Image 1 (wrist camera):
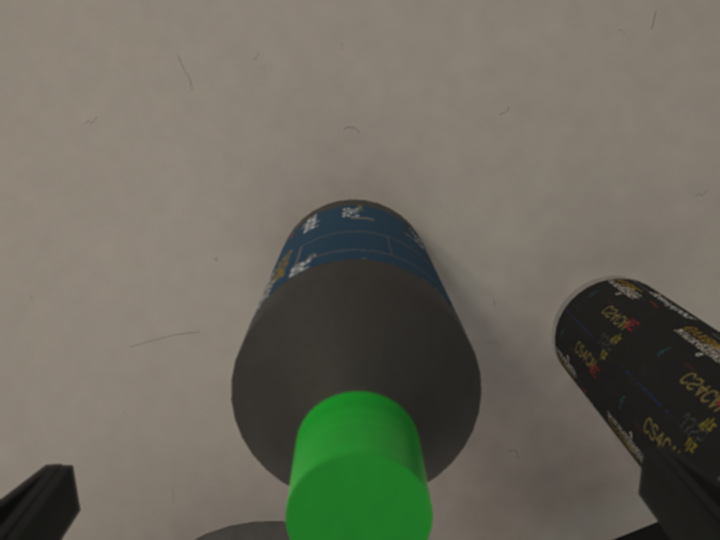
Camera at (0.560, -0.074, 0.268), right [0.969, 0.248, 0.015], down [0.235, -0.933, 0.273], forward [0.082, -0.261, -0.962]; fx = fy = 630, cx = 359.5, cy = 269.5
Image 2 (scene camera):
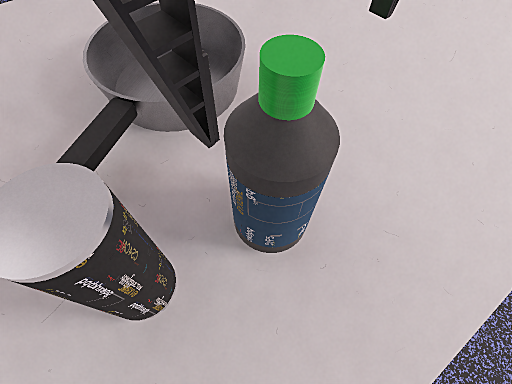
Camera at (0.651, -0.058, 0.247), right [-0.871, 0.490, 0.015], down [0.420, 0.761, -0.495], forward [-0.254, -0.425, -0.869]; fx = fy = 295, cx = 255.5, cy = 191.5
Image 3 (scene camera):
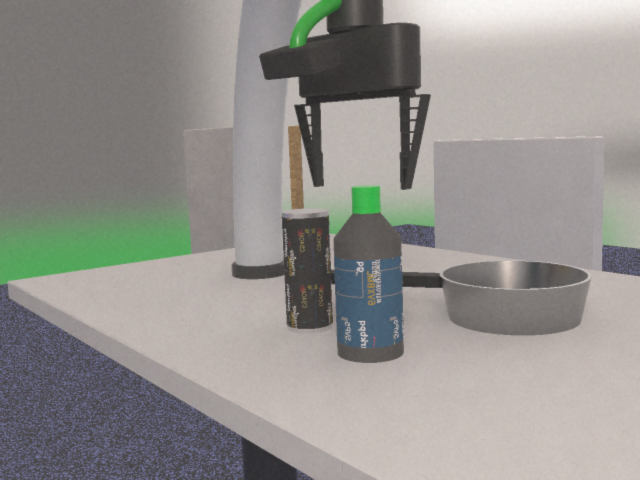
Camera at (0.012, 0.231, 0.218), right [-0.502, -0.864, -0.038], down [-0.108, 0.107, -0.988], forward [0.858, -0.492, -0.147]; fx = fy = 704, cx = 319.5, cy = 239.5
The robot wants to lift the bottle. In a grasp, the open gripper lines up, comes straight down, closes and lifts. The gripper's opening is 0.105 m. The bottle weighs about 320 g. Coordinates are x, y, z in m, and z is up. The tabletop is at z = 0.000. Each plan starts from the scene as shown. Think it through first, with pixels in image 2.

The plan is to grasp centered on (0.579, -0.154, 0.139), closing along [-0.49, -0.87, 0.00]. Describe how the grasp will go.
Open fingertips: (289, 181) and (280, 33)
Their height above the table: 0.139 m
Way in: clear.
The fingers overlap it by 0.028 m from their tips.
Width at the pads: 0.029 m
Once gripped, the pads press on it about 20° from head-on.
Weight: about 320 g
Center of mass: (275, 178), 0.001 m horizontally from the middle of where it's gripped
The pads can hold that.
Answer: It's held firmly, and lifts cleanly.

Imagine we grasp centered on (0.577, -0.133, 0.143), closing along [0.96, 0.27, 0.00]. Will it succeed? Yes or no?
Open fingertips: (230, 180) and (374, 64)
Their height above the table: 0.143 m
Way in: clear.
The fingers overlap it by 0.023 m from their tips.
They meet a corner or a slope.
That's too steep for friction to hold.
Answer: No

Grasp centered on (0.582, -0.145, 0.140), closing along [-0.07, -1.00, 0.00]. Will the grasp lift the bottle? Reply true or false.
Open fingertips: (245, 47) and (348, 190)
Their height above the table: 0.140 m
Way in: clear.
The fingers overlap it by 0.027 m from their tips.
Width at the pads: 0.028 m
Once gripped, the pads press on it head-on.
Weight: about 320 g
Center of mass: (275, 178), 0.000 m horizontally from the middle of where it's gripped
The pads can hold that.
Answer: true

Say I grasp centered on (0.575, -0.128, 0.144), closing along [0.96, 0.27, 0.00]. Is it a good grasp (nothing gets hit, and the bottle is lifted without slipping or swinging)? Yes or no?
Open fingertips: (239, 187) and (382, 68)
Their height above the table: 0.144 m
Way in: clear.
Between the pads: nothing. They close 0.003 m to the side of it.
Answer: No

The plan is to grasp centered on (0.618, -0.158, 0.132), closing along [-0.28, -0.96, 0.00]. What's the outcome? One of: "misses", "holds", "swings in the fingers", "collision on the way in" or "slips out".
Open fingertips: (199, 61) and (233, 219)
Their height above the table: 0.132 m
Way in: clear.
Between the pads: nothing. They close 0.013 m to the side of it.
Answer: misses

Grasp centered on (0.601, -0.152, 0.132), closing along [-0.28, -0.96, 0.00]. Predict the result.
Open fingertips: (230, 58) and (275, 212)
Their height above the table: 0.132 m
Way in: clear.
The fingers overlap it by 0.008 m from their tips.
They meet a corner or a slope.
That's too steep for friction to hold.
Answer: It slips out of the fingers as they lift.
